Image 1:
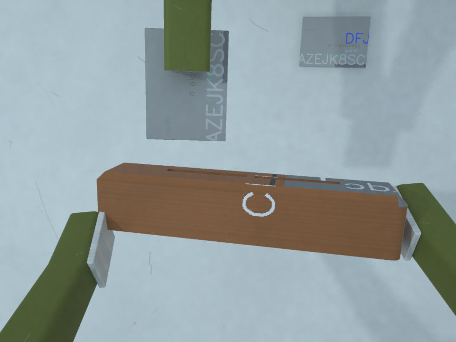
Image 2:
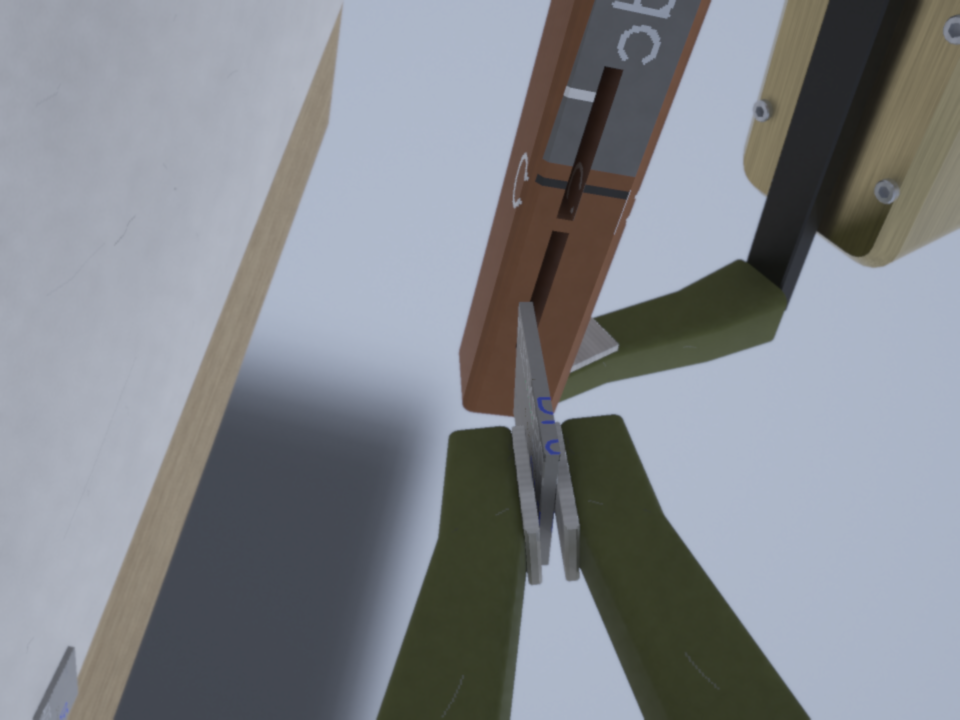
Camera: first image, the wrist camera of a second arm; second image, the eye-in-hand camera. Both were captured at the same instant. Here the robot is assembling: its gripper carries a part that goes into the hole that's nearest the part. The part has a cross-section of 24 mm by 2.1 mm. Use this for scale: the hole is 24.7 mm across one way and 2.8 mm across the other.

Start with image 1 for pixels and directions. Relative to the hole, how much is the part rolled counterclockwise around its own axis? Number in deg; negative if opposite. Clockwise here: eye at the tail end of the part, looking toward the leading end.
11.9
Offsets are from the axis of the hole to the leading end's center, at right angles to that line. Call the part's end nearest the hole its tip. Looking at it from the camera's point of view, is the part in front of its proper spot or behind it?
behind
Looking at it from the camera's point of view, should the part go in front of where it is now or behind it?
front
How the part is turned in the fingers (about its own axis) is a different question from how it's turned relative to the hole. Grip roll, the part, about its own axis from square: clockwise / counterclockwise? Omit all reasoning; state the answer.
clockwise
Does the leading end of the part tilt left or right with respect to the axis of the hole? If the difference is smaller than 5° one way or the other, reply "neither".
neither
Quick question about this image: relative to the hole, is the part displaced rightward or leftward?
It's displaced leftward.
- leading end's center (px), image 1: (186, 139)
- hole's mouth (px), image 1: (206, 172)
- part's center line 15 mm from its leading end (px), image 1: (186, 89)
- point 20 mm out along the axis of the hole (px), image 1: (207, 106)
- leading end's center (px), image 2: (522, 359)
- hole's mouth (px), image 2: (540, 293)
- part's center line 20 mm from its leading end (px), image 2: (536, 448)
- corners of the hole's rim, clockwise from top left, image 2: (552, 230), (569, 233), (530, 350), (514, 348)
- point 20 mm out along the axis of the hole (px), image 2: (556, 372)
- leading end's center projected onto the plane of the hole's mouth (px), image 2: (516, 324)
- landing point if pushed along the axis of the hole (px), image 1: (186, 169)
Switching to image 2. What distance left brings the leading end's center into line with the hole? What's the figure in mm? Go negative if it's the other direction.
-4.9
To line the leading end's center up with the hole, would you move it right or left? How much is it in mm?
right, 4.9 mm
